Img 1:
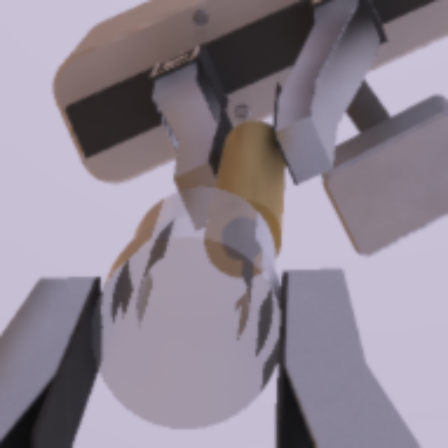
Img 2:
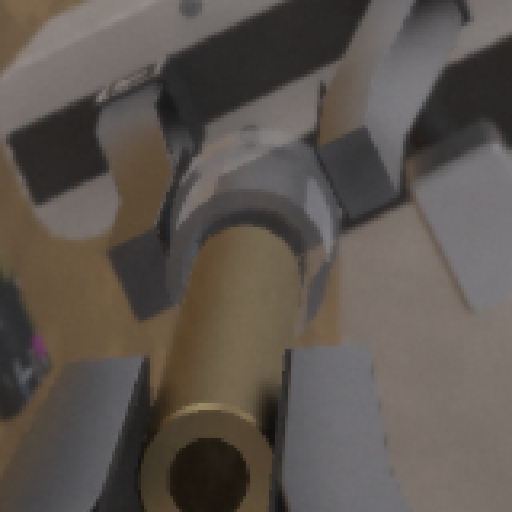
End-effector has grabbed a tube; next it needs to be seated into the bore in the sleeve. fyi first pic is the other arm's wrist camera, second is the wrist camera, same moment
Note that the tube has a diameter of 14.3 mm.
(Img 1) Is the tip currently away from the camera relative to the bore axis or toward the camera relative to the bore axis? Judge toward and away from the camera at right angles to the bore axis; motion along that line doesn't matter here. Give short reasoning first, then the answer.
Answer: Img 1: tip at (242, 238), bore at (202, 261)
Img 2: tip at (244, 282), bore at (247, 271)
Let g be the gap along the axis, d the offset away from img 1's camera, and s the offset to the right in img 1
s ≈ 6.2 mm
In img 1 it looks 5.0 mm out along the axis: 0.39 g - 0.92 d + 0.04 s = 5.0
In img 2 it looks -0.1 mm across the axis (right is positive): -0.72 d + 0.69 s = -0.1
Solving: g = 26.5 mm, d = 6.1 mm
Final answer: away

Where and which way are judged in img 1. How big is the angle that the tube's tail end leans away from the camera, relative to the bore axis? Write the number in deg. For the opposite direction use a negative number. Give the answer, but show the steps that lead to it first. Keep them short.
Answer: Tip at (242, 238)
30 mm back along its center line: (250, 181)
If it were straight, that would be at (250, 181)
The difference has a component of 0.3 px away from the camera
At about 4.81 px/mm, that's 0.3 / 4.81 = 0.1 mm
Its tail end leans asin(0.1 / 30) = 0° that way
Final answer: 0
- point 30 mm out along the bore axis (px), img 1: (216, 193)
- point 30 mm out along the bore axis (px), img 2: (230, 362)
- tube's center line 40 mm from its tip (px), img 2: (216, 433)
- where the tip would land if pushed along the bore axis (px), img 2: (257, 211)
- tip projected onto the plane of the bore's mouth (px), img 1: (234, 304)

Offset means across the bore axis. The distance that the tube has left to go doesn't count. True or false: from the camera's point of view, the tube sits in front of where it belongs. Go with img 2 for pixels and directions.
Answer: True

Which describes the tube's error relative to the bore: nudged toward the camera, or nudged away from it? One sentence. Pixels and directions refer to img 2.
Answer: It's nudged toward the camera.
